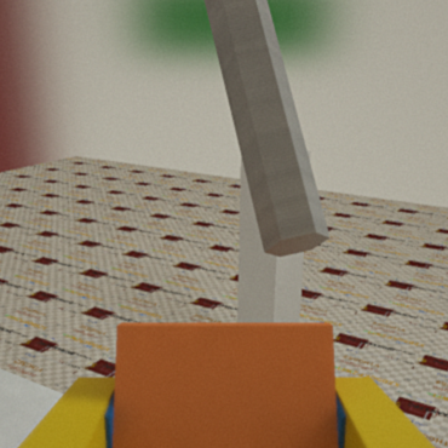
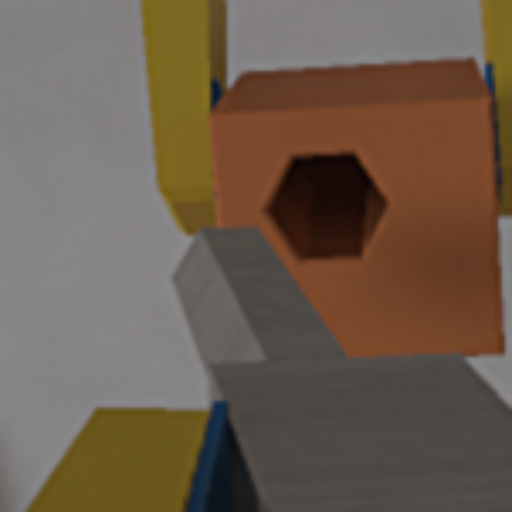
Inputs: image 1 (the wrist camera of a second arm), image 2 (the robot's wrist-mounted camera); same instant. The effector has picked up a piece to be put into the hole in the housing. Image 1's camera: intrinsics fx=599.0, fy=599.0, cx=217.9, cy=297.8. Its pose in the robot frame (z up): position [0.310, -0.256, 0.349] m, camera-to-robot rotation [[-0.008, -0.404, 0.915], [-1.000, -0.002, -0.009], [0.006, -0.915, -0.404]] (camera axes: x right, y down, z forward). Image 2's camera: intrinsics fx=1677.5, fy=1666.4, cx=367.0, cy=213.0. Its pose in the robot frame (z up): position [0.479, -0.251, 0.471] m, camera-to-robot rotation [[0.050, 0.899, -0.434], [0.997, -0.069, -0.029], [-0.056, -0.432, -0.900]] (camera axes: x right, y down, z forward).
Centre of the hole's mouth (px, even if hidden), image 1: [243, 335]
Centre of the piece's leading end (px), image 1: [297, 245]
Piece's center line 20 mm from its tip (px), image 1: [271, 143]
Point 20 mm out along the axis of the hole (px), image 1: [242, 219]
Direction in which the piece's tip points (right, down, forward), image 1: [0.21, 0.95, -0.22]
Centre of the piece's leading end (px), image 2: [229, 276]
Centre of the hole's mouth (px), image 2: [327, 208]
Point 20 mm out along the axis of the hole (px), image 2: [320, 246]
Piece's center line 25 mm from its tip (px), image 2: [261, 337]
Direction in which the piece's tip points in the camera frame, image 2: [-0.19, -0.18, 0.97]
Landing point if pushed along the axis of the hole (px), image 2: [243, 242]
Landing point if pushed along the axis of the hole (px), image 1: [300, 338]

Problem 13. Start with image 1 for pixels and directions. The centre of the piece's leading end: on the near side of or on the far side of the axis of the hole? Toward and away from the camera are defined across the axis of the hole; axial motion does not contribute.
Far side

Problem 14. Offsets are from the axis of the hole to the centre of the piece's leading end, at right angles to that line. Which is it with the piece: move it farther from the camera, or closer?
Move it closer to the camera, 4.2 mm.

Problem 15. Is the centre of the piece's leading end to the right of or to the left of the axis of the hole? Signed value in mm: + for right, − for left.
+9.3

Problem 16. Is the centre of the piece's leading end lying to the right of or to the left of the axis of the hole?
Right

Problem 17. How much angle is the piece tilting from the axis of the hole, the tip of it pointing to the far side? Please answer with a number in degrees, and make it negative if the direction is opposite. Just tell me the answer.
+1

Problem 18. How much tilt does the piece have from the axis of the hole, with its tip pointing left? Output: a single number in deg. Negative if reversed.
-12

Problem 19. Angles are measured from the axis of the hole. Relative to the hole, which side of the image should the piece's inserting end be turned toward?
Left

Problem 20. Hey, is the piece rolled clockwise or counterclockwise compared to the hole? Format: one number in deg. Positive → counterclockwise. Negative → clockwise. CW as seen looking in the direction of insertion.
-4

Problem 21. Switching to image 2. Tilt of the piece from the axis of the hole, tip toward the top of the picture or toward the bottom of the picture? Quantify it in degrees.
1 deg down

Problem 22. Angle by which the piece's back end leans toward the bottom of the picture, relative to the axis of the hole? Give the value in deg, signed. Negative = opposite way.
-1
